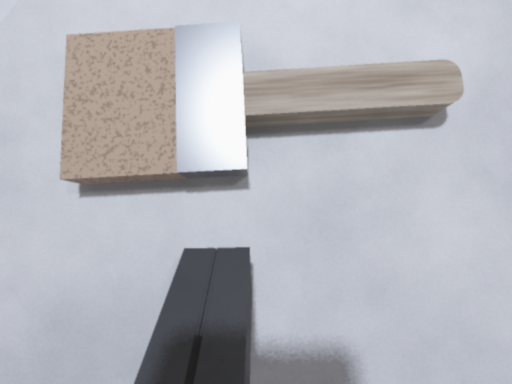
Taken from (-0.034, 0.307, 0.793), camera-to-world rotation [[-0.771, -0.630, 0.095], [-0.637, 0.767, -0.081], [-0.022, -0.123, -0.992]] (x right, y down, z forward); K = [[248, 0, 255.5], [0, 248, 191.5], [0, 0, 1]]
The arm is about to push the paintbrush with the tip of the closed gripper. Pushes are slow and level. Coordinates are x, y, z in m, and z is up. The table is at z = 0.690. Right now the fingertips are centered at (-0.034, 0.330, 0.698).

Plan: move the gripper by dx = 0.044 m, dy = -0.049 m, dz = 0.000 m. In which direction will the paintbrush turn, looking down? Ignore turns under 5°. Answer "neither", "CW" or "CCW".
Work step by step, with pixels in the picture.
The push goes from (220, 270) to (216, 103).
In the picture, it goes mostly up.
The center of mass is at (219, 102).
The push's line passes through the center of mass.
Pushing up, through the center of mass, slides it with almost no turn.
Answer: neither
